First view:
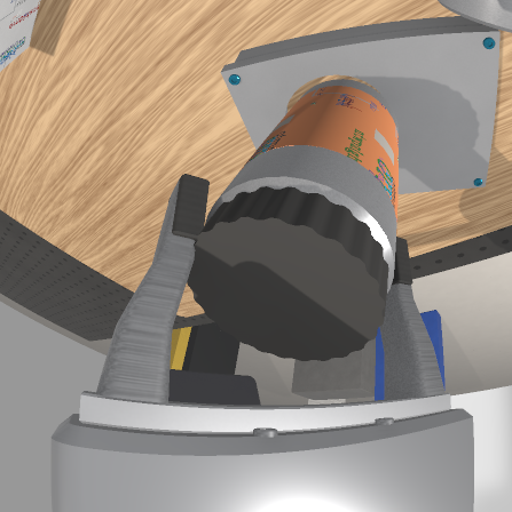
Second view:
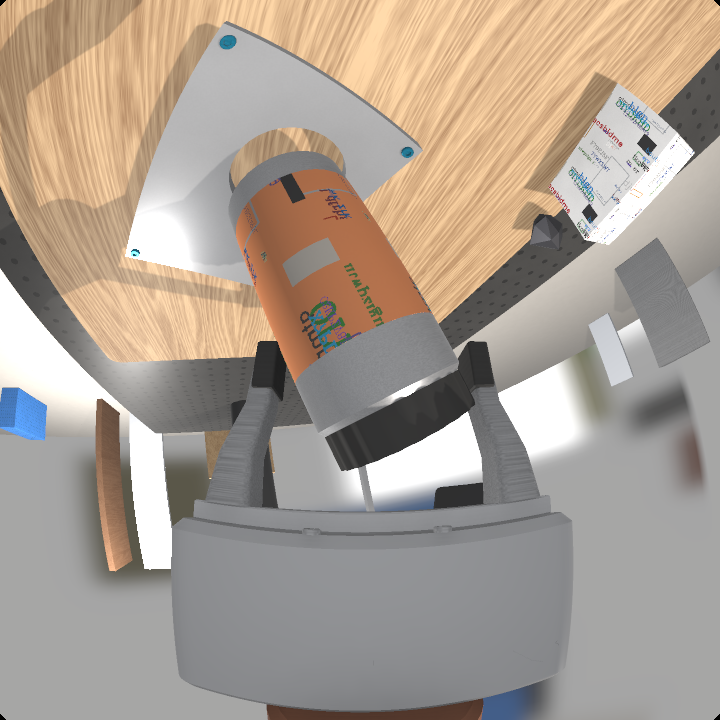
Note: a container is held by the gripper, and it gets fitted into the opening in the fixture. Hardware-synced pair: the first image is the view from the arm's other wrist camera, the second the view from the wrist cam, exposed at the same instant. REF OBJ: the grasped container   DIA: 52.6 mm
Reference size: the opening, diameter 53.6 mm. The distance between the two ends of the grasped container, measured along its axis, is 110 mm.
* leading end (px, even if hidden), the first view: (344, 130)
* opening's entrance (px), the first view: (337, 120)
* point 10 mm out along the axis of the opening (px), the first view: (337, 132)
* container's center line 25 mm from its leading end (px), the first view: (336, 151)
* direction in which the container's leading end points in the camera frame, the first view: [0.27, -0.60, 0.75]
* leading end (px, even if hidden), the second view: (285, 196)
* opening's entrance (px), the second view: (287, 178)
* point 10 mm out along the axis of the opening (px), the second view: (288, 190)
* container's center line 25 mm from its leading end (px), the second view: (306, 236)
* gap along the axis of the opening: 10.1 mm
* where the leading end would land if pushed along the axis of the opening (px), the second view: (284, 183)
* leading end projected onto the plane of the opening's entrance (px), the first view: (344, 118)

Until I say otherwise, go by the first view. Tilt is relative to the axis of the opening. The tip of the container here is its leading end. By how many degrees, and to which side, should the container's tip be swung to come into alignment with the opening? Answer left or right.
7.8 degrees, left

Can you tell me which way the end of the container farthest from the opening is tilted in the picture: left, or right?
Left

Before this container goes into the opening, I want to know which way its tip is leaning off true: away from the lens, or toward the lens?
Away from the lens

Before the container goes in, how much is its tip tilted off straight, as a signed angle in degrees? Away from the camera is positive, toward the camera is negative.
+15.6°

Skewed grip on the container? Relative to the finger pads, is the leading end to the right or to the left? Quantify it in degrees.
right, 26.2°

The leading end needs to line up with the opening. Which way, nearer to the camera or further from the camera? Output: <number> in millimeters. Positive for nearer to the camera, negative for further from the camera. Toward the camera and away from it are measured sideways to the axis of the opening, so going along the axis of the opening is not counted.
-1.4

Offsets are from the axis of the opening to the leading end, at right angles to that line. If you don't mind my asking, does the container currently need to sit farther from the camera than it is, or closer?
farther

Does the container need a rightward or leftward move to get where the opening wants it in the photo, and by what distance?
Leftward, 3.3 mm

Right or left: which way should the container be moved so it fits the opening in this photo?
left
